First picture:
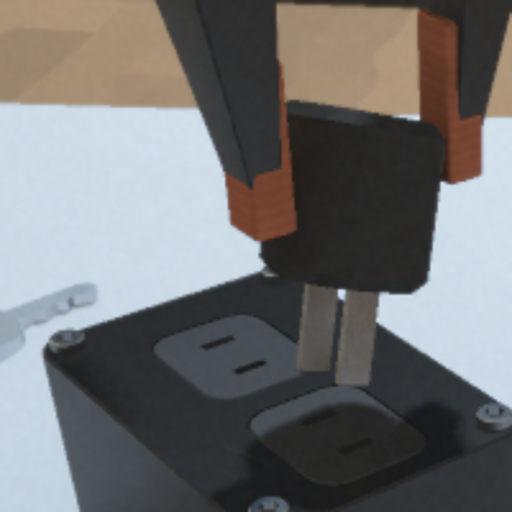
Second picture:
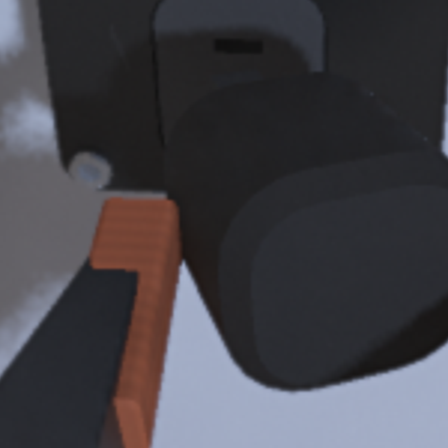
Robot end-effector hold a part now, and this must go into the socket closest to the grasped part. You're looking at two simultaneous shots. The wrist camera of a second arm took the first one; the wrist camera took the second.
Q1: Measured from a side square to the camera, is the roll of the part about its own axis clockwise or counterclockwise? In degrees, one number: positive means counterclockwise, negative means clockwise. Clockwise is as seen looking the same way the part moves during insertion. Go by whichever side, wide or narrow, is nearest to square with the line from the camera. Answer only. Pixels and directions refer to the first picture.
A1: 35

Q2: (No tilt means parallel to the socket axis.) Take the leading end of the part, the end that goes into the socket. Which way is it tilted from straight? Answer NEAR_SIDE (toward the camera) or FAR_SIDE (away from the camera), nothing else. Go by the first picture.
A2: NEAR_SIDE

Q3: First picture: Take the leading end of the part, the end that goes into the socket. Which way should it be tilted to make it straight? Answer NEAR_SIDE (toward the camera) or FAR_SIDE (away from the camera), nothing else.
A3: FAR_SIDE

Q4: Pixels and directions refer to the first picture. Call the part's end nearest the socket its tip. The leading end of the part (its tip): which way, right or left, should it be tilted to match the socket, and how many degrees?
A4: Right, 12°

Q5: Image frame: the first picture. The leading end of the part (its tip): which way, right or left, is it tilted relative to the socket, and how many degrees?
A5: Left, 12°

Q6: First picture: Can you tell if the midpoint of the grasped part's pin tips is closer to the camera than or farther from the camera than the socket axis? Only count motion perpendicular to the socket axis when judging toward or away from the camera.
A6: farther

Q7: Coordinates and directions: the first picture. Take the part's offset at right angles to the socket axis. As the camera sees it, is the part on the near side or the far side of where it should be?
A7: the far side

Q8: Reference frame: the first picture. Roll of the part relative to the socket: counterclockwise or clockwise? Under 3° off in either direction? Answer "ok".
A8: ok
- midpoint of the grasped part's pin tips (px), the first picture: [331, 379]
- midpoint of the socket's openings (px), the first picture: [337, 431]
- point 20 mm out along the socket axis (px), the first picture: [326, 336]
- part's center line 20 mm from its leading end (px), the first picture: [344, 268]
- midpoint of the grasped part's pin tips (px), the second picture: [235, 120]
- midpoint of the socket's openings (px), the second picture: [239, 84]
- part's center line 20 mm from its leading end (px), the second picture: [280, 178]
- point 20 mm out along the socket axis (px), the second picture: [225, 164]
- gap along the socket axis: 10.7 mm
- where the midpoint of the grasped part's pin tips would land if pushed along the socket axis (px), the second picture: [242, 79]
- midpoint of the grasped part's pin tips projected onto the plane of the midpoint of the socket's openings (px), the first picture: [337, 429]

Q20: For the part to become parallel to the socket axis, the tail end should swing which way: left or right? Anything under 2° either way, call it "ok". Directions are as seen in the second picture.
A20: left

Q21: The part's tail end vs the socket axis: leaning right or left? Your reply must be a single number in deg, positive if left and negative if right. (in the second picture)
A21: -19

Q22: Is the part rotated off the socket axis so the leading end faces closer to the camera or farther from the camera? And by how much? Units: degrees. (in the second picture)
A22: 16° farther

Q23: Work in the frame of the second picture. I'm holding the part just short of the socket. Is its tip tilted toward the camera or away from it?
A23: Away from the camera.
